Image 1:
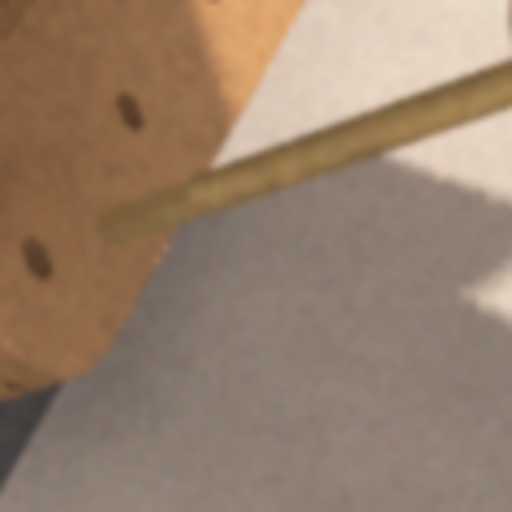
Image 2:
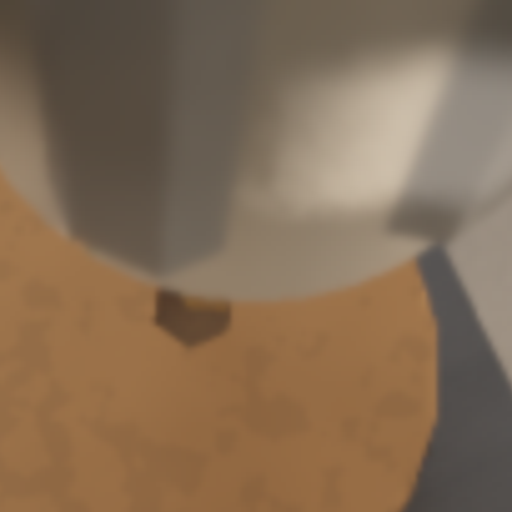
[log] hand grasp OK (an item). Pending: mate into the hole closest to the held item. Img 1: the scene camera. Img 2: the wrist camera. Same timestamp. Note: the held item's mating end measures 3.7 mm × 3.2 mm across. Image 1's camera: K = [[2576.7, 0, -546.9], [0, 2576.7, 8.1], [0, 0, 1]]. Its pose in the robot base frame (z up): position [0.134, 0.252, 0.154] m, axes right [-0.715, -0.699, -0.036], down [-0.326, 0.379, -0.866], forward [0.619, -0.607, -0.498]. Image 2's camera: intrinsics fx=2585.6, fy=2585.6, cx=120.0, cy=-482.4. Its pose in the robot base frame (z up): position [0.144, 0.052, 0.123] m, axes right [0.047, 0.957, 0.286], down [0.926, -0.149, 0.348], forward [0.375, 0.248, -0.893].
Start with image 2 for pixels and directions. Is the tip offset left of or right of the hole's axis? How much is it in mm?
right, 0.9 mm

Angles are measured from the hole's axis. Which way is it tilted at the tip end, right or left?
left

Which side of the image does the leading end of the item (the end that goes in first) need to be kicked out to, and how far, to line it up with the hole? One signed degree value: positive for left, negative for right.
-2°
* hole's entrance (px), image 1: (36, 258)
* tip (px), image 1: (106, 229)
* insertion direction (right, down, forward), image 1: [-0.65, 0.37, 0.66]
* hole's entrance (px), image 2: (193, 304)
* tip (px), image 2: (207, 277)
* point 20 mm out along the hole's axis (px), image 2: (185, 225)
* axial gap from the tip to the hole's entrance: 8.3 mm
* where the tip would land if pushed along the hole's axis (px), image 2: (209, 307)
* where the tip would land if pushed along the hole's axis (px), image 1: (31, 258)

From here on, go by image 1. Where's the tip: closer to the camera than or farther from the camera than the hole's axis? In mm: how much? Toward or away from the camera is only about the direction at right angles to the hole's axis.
closer, 0.9 mm

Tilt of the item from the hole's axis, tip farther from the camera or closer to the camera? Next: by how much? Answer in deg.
farther, 2°

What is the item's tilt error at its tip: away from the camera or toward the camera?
The tip is off by 2° away from the camera.
